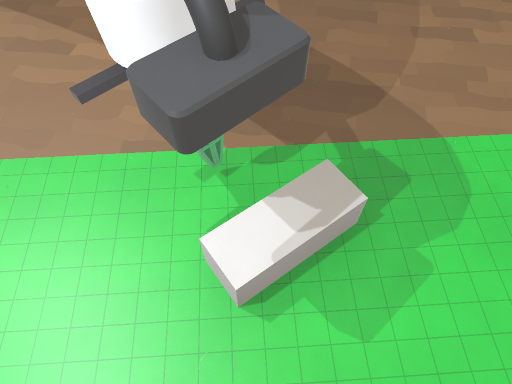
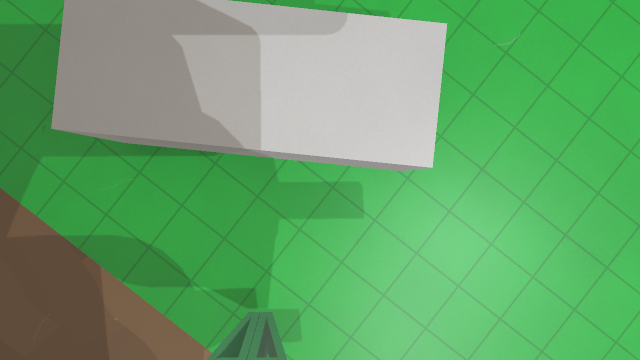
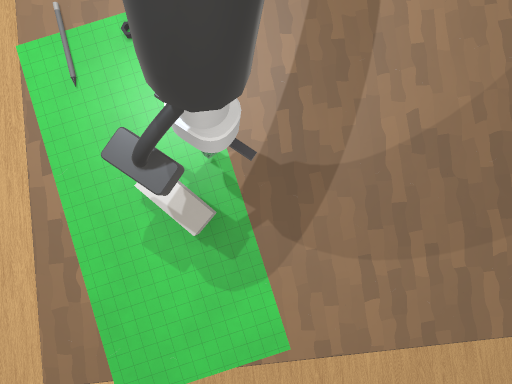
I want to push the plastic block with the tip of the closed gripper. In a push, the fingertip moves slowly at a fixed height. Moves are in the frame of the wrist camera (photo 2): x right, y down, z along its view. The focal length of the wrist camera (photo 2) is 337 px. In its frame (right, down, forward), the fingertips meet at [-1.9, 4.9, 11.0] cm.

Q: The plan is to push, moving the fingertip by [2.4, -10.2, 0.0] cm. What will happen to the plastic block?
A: It slides, and turns counterclockwise by about 50° (seen from above).

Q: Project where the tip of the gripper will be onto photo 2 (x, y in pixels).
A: [334, 16]

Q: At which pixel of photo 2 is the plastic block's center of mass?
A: [260, 92]
